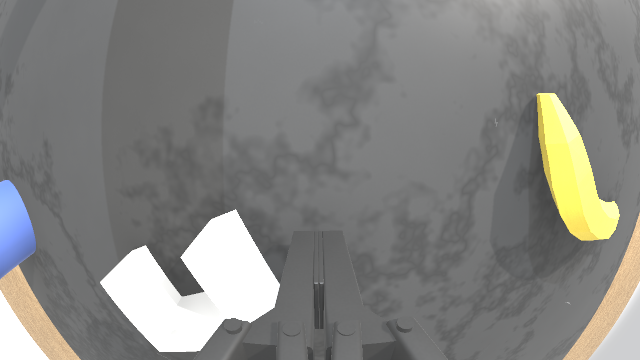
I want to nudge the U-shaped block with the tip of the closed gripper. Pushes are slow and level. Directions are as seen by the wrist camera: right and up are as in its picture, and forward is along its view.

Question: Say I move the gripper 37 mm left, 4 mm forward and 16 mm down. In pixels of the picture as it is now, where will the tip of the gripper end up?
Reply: (244, 277)

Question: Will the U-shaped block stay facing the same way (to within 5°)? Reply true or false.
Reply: true
